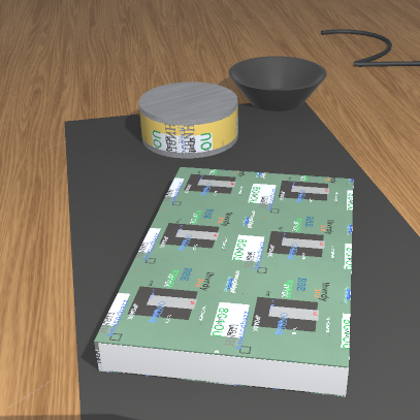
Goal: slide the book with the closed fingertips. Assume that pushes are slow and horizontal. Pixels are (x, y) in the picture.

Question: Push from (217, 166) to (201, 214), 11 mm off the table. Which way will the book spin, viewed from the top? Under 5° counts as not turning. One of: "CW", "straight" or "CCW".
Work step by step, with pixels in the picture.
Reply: In the picture, it goes mostly down.
The center of mass is at (246, 259).
The push's line passes left of the center of mass.
Pushing down, left of the center of mass, turns it counterclockwise.
Answer: CCW
